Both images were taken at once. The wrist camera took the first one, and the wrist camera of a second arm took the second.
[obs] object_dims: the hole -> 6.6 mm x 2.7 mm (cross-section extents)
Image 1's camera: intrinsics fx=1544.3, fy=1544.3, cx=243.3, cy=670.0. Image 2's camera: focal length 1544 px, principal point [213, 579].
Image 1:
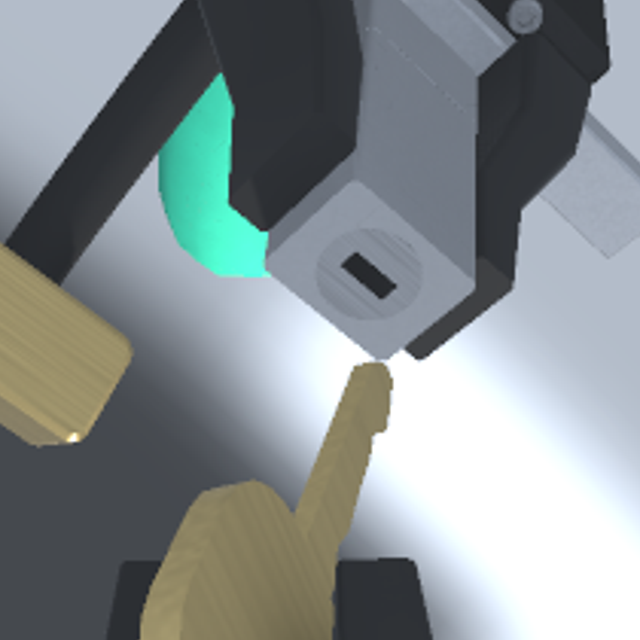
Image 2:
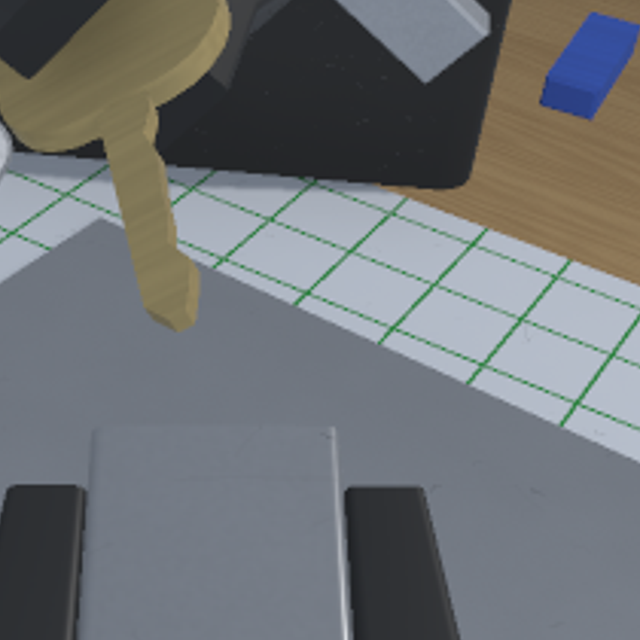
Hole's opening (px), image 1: [369, 275]
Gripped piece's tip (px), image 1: [380, 374]
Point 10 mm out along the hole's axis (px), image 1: [364, 329]
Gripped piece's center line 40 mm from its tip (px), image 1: [284, 630]
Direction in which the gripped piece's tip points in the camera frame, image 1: [0.25, -0.64, 0.73]
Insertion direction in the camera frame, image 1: [0.10, -0.75, 0.66]
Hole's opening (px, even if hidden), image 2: [215, 491]
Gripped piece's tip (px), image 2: [181, 322]
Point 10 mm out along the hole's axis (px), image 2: [215, 401]
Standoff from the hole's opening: 26.8 mm
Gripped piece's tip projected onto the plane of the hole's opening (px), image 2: [177, 542]
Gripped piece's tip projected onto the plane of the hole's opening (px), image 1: [391, 220]
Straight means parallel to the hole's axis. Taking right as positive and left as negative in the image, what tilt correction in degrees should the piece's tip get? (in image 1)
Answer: -8.7°
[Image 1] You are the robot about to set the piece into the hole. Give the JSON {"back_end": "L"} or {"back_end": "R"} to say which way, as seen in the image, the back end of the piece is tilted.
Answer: {"back_end": "L"}
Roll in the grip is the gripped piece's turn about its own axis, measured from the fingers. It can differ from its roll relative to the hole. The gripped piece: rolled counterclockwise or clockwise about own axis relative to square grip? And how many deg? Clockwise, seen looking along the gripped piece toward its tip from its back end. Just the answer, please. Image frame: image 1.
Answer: Counterclockwise, 21.5 deg
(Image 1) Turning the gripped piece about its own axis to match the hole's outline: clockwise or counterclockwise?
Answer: Counterclockwise
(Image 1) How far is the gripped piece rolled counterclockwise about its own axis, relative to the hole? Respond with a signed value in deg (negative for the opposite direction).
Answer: -25.2
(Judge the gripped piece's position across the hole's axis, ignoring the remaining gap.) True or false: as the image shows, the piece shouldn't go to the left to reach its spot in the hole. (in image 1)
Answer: False
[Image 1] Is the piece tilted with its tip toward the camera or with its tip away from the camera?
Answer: It's tilted 7.1° with its tip away from the camera.
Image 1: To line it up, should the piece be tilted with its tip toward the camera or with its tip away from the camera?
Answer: Tilt it 7.1° with its tip toward the camera.
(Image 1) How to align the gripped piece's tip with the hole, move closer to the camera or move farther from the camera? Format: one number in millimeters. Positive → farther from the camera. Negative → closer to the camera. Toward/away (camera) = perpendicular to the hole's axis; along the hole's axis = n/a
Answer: 7.1
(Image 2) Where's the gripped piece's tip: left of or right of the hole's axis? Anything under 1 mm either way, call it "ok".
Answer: Left
